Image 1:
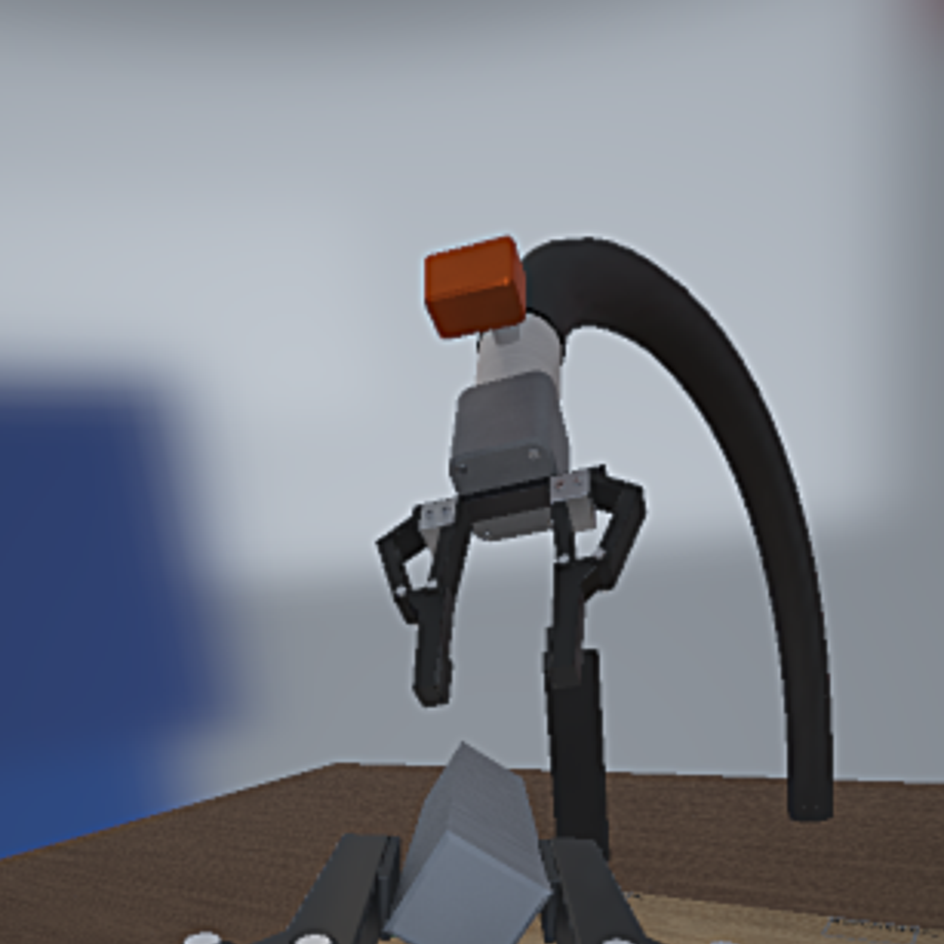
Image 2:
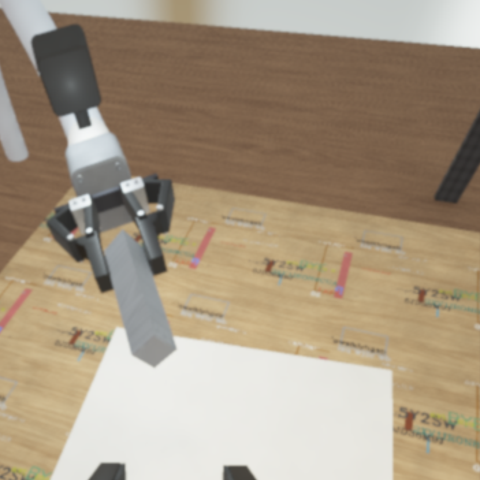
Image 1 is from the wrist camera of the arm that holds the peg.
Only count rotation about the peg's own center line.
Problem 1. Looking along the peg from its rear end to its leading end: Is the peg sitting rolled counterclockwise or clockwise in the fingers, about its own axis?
clockwise

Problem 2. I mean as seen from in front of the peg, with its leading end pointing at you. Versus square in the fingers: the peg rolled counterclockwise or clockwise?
counterclockwise

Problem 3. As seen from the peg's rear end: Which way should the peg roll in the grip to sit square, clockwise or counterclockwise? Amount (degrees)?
31° counterclockwise

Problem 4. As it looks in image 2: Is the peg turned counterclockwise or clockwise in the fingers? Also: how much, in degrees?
31° counterclockwise
